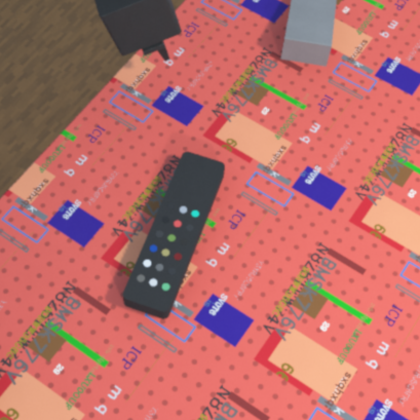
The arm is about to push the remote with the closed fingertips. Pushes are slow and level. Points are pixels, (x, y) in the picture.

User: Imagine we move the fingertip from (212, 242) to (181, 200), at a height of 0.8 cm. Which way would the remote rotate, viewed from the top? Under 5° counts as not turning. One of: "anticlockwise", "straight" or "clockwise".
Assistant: anticlockwise
